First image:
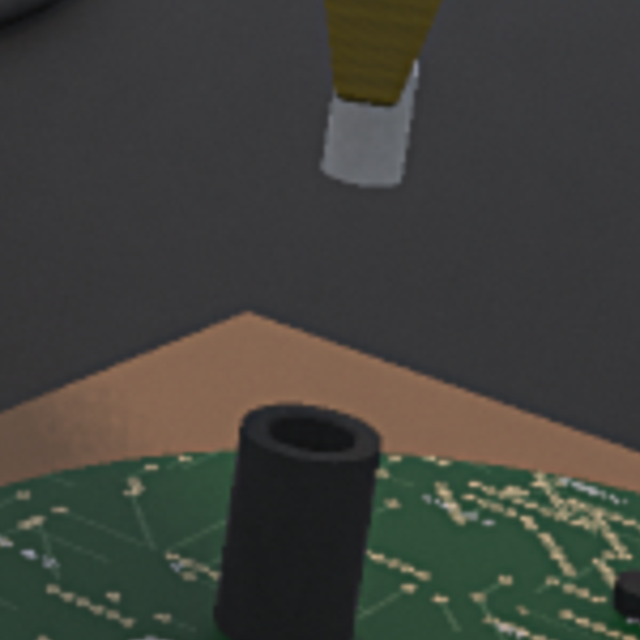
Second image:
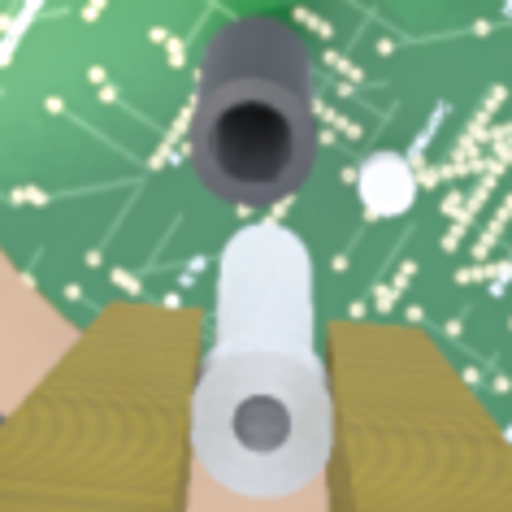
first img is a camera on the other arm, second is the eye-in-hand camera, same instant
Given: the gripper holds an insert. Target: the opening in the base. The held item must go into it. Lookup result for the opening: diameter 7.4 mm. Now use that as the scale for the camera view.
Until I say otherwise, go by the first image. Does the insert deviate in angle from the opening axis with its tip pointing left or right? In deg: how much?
0 degrees
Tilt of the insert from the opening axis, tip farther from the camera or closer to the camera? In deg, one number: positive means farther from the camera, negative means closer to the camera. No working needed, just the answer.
0
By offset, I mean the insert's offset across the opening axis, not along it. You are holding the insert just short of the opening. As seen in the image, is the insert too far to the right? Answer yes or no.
Yes
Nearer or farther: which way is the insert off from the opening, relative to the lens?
Nearer
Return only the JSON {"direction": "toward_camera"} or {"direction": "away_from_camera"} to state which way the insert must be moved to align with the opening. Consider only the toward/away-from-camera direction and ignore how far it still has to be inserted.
{"direction": "away_from_camera"}
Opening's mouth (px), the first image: [311, 432]
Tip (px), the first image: [361, 172]
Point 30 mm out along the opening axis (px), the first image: [363, 79]
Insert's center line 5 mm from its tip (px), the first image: [370, 112]
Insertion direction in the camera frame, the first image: [-0.14, 0.98, 0.17]
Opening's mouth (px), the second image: [252, 143]
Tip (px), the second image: [265, 268]
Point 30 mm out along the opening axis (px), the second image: [241, 338]
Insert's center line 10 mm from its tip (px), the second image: [263, 351]
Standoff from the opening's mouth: 23 mm
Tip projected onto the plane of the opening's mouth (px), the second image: [268, 134]
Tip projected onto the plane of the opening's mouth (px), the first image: [322, 440]
